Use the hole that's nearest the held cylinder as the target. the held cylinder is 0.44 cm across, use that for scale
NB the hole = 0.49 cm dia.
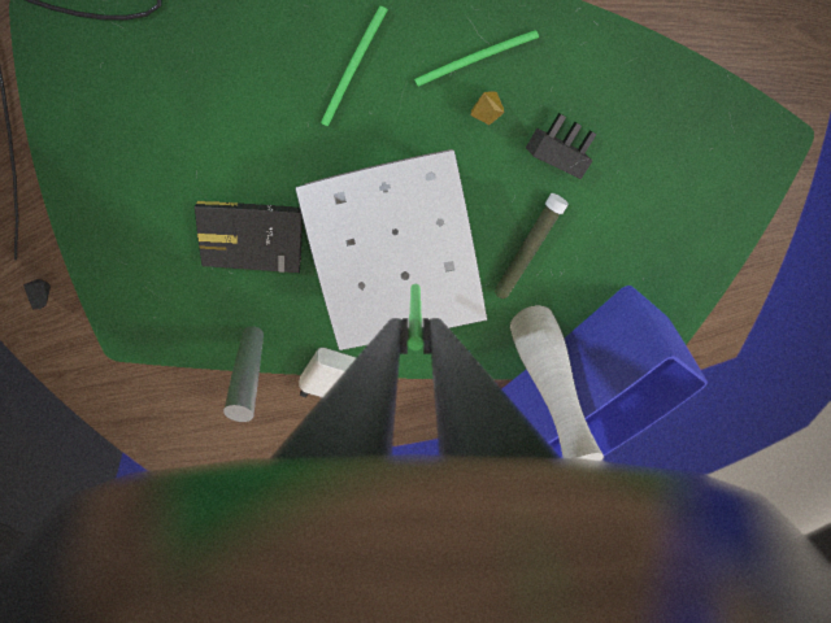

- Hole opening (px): [405, 276]
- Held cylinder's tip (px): [415, 288]
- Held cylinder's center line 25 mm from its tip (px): [415, 302]
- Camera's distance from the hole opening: 22.1 cm
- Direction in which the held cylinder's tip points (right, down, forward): [0.00, -0.28, 0.96]
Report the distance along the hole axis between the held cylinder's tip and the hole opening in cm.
Hard to tell when looking along the axis: roughly 1.70 to 4.00 cm. A look from the side would help.
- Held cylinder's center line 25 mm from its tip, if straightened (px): [416, 303]
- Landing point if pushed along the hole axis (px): [415, 274]
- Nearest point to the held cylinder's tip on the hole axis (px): [404, 290]
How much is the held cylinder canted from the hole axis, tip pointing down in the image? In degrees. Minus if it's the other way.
1
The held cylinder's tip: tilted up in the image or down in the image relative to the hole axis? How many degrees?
1° down
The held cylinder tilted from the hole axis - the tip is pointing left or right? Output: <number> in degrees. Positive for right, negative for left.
0
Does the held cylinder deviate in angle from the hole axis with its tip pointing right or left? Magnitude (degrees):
0°
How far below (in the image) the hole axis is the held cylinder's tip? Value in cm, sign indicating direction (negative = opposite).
-0.10
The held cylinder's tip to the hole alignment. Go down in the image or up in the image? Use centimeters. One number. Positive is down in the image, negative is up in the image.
0.10
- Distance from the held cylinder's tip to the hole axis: 0.52 cm
